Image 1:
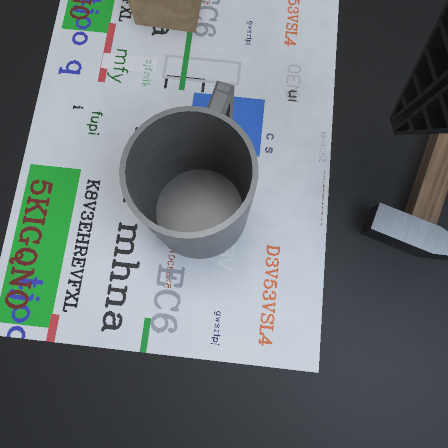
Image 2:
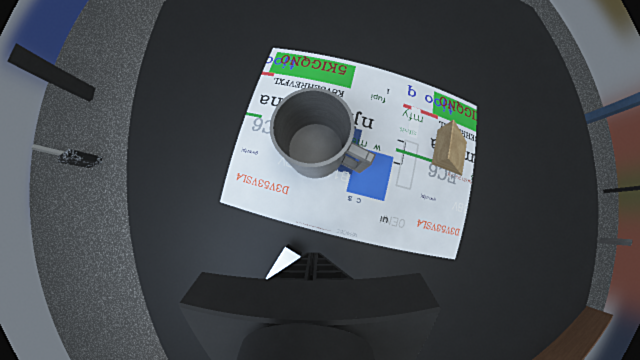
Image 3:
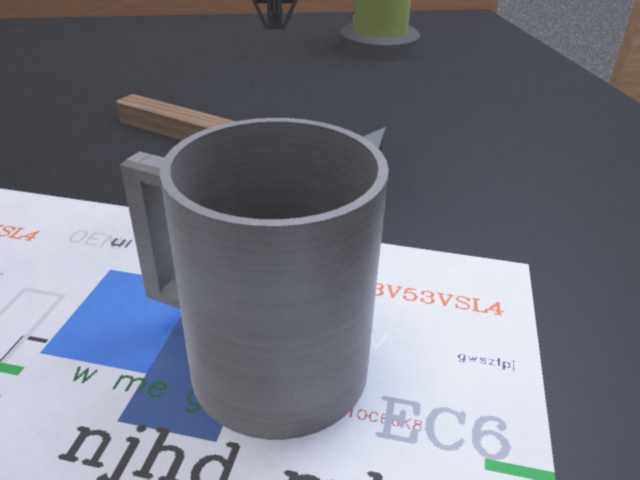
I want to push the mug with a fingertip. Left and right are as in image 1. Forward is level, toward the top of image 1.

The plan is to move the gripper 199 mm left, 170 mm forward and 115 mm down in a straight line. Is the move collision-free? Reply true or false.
false
